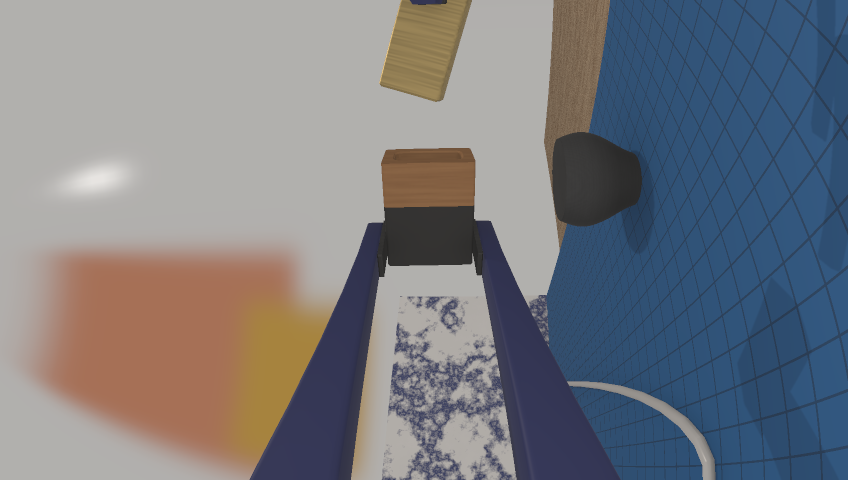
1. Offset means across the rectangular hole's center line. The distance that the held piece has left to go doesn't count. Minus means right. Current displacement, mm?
4 mm

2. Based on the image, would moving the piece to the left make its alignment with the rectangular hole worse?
Yes

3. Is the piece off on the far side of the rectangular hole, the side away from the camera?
No

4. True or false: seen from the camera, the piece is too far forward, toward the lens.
True

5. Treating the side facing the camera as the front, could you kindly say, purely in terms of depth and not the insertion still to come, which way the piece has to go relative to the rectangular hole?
Toward the back

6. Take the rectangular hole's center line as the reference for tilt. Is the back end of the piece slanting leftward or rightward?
It slants rightward.
